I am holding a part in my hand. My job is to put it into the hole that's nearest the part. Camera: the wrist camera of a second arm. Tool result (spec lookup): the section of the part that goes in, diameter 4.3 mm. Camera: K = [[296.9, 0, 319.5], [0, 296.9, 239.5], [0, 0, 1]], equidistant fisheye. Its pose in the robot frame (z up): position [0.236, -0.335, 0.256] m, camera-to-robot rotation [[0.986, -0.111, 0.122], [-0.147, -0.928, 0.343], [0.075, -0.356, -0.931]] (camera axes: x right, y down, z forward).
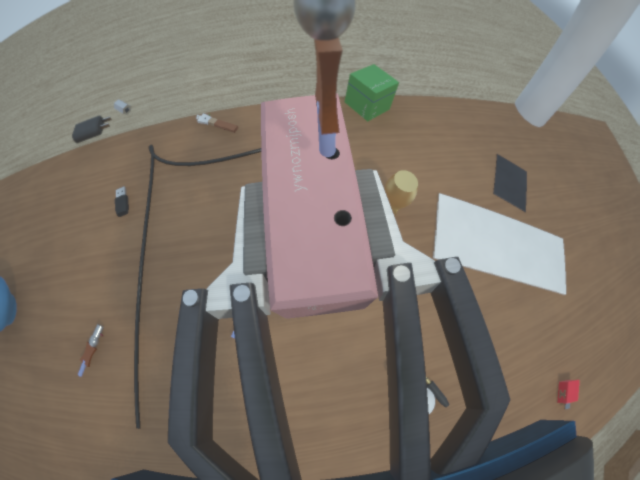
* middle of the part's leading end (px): (327, 150)
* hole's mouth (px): (331, 153)
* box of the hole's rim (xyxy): [324, 147, 339, 159]
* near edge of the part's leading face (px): (327, 157)
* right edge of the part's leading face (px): (335, 150)
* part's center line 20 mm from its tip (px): (326, 96)
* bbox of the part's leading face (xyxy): [319, 144, 335, 157]
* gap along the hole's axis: 9.7 mm
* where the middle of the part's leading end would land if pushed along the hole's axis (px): (327, 170)
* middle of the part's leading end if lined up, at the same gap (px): (332, 133)

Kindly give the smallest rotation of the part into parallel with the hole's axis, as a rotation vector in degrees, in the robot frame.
[0, 0, 0]

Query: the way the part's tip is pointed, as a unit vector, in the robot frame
[0.11, 0.01, -0.99]

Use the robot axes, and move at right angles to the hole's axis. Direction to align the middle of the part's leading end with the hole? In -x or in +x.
+x

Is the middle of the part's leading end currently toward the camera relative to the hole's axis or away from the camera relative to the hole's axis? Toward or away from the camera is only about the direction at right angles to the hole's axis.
toward

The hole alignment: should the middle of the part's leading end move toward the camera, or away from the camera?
away

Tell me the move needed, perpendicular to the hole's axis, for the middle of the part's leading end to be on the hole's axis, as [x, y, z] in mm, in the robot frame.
[2.3, 6.0, 0.3]
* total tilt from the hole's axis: 0°
